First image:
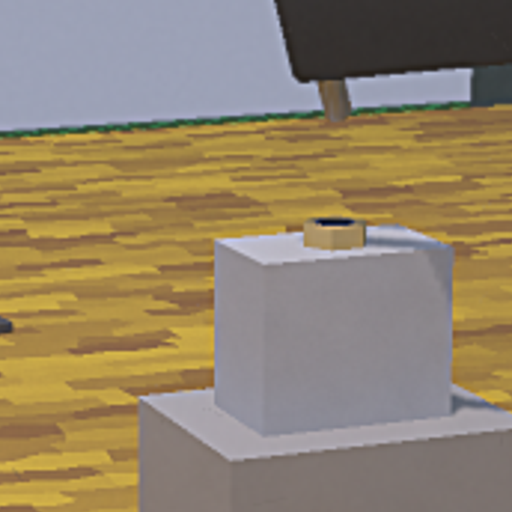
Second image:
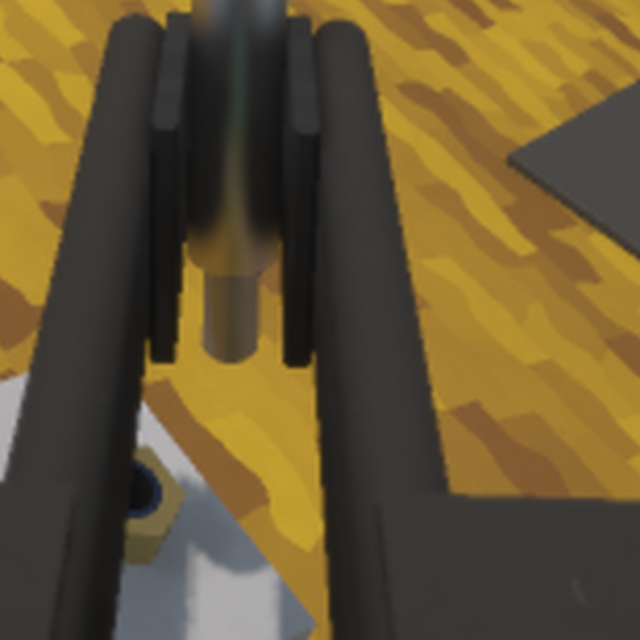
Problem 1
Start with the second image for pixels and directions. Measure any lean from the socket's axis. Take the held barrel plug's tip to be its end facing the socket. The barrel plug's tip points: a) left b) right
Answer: b
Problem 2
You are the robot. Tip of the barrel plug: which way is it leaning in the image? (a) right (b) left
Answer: a
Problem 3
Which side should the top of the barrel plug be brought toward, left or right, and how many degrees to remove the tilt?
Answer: Right, 19°
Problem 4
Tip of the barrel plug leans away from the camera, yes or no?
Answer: No
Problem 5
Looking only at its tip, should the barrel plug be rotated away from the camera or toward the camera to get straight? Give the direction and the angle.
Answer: Away from the camera, 4°
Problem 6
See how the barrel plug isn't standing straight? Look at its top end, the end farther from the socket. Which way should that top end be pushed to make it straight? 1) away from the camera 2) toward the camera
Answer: 2
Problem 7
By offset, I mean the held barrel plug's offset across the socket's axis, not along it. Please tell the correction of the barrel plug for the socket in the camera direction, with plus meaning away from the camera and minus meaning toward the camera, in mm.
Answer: -1.5 mm
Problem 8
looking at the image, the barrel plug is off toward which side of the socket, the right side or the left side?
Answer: the right side
